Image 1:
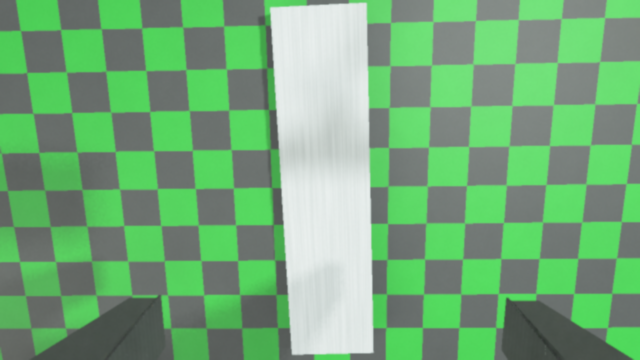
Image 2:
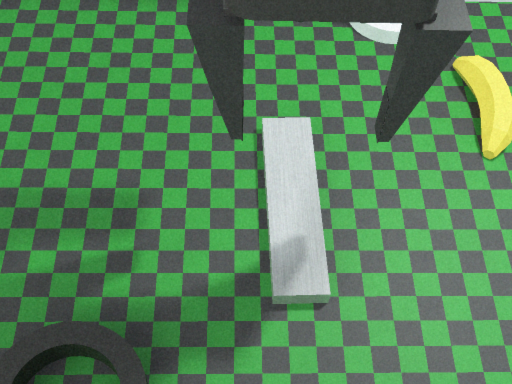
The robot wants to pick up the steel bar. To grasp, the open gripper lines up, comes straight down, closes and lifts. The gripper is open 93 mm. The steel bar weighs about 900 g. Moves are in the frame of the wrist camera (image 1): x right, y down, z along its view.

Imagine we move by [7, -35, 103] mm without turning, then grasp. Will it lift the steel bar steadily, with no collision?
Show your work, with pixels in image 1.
Open fingertips: [250, 188] and [432, 188]
Their height above the table: 7 mm
Way in: clear.
The fingers overlap it by 8 mm from their tips.
Width at the pads: 43 mm
Once gripped, the pads press on it head-on.
Weight: about 900 g
Center of mass: [326, 190], 1 mm horizontally from the middle of where it's gripped
The pads can hold that.
Answer: Yes.
